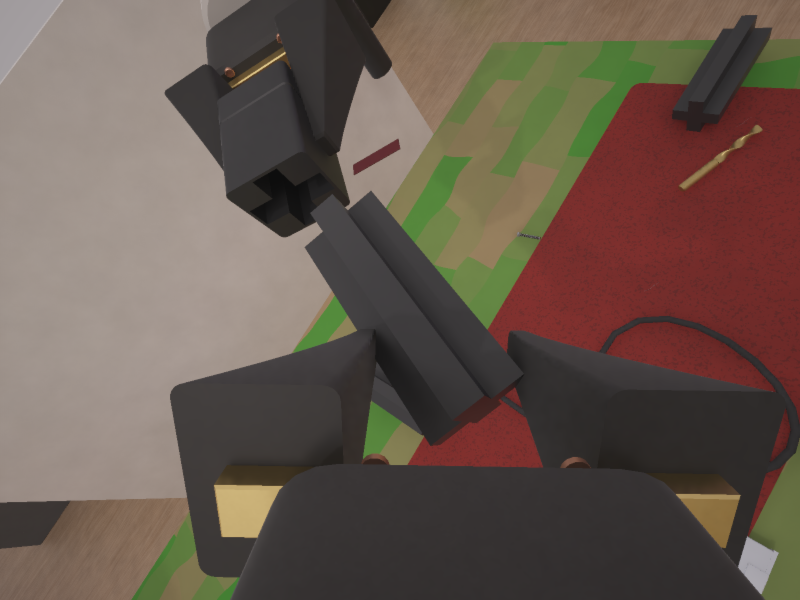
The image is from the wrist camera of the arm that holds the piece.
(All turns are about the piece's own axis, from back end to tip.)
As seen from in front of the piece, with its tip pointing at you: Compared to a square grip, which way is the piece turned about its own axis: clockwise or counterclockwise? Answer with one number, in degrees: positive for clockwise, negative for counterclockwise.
24
